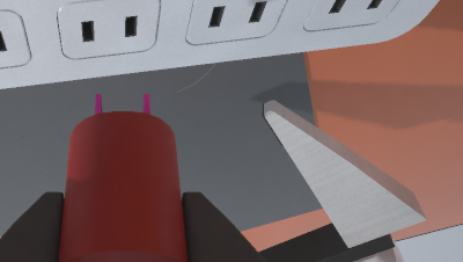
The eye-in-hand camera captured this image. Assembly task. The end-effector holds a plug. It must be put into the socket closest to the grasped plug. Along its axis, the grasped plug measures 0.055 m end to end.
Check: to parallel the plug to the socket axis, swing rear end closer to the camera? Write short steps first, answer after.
If it were straight, the plug would be seen about 57° from end-on
It's seen about 42° from end-on
Its rear end leans 57 - 42 = 15° closer to the camera, so its tip points farther from the camera
Answer: No
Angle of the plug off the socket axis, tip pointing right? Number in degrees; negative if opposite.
7
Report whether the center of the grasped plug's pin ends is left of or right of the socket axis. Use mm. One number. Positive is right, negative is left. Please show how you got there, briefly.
Tip at (122, 102), socket at (109, 29)
Gap along the axis ≈ 25.4 mm
Pushed straight in, it lands at (108, 29)
Its miss has a component of 1.2 px left
Scale that way ≈ 3.42 px/mm
Offset = 1.2 / 3.42 = 0.4 mm
Answer: -0.4
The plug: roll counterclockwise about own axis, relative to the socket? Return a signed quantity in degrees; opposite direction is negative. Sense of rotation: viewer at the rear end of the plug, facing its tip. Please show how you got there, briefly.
Across its tip, its midline runs from (96, 102) to (148, 102)
Matched to the socket, that would run from (96, 102) to (148, 102)
So it's rolled about 0°
Answer: 0
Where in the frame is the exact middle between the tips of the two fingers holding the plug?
(123, 204)
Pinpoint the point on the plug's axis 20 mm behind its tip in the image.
(122, 158)
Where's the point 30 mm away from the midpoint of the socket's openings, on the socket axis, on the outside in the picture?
(126, 115)
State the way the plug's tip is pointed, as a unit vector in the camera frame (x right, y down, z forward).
[0.00, -0.79, 0.61]
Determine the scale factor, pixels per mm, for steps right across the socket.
3.4
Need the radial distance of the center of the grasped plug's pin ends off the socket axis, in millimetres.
0.4
